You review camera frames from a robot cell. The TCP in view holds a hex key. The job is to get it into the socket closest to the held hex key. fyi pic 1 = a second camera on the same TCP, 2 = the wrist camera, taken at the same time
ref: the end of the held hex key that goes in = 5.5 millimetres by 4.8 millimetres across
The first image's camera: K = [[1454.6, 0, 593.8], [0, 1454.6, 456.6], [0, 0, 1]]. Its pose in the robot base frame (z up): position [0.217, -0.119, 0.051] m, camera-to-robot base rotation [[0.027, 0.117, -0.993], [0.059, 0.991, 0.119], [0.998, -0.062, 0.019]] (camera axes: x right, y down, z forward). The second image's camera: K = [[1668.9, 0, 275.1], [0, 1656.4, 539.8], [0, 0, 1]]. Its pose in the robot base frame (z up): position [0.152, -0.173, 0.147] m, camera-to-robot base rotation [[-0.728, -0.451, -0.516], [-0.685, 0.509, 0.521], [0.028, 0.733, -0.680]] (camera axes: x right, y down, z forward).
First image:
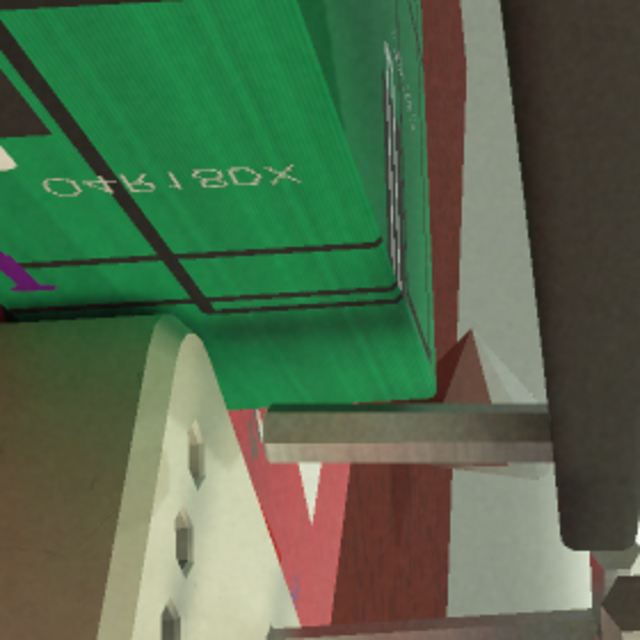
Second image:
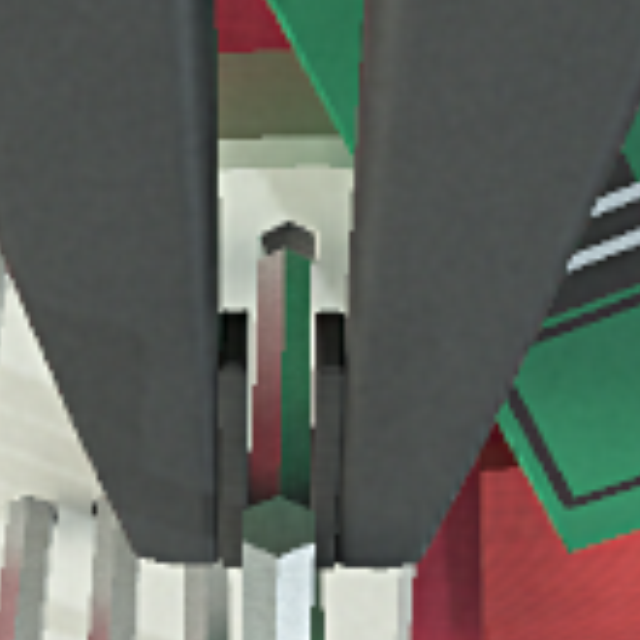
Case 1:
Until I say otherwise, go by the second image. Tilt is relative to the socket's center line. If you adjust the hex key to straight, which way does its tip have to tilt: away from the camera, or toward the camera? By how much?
Away from the camera, 2.0 degrees
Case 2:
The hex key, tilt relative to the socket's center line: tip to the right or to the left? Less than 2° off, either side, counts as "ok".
right
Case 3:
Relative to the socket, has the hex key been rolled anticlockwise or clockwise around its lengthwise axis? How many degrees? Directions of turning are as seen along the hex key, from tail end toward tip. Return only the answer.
2.2° clockwise
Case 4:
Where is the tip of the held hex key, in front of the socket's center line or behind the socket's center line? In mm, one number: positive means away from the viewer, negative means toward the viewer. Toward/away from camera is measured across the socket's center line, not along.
-3.2
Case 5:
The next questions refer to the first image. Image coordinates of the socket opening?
[196, 454]
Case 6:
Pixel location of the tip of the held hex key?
[267, 433]
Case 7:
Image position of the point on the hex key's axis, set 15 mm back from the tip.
[432, 433]
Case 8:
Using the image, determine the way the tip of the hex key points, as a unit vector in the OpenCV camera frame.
[-1.00, 0.00, -0.02]
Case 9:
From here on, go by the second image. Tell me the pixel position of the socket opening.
[289, 248]
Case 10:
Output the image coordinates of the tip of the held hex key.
[284, 268]
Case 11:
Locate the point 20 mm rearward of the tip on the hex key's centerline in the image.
[280, 423]
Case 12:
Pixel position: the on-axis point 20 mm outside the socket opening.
[296, 387]
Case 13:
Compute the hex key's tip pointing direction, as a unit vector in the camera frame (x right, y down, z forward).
[0.02, -0.76, 0.65]
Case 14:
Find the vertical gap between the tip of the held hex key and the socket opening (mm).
7.3
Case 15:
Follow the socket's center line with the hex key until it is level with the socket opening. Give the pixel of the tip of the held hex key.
[281, 221]
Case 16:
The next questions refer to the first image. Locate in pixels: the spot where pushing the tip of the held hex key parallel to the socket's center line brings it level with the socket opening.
[187, 438]
